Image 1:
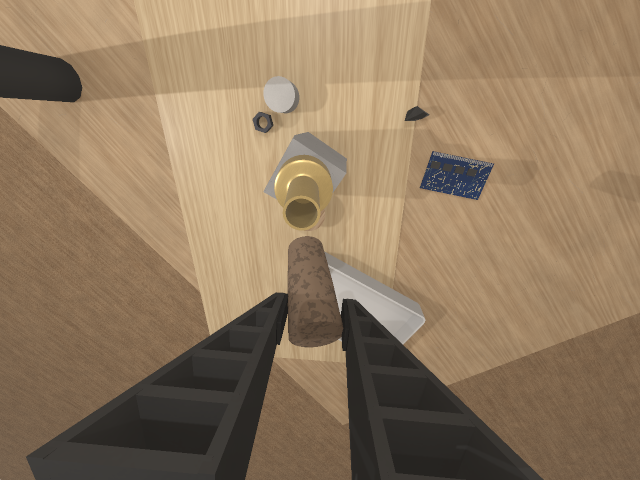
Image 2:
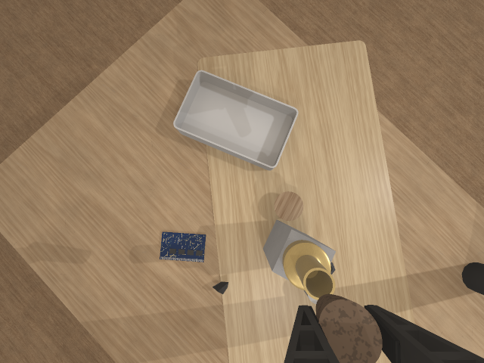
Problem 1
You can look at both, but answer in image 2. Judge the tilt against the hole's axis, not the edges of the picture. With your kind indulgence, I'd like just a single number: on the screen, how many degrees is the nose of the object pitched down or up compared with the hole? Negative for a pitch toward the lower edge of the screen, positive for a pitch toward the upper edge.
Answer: -15.7°

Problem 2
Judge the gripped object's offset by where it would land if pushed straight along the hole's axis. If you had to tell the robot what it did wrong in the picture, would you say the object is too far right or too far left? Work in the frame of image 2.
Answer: I'd say it's too far left.

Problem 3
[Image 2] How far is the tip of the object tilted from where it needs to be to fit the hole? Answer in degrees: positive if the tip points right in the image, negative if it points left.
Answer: +7.7°

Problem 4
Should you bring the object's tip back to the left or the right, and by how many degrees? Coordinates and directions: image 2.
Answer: The left, 7.7°
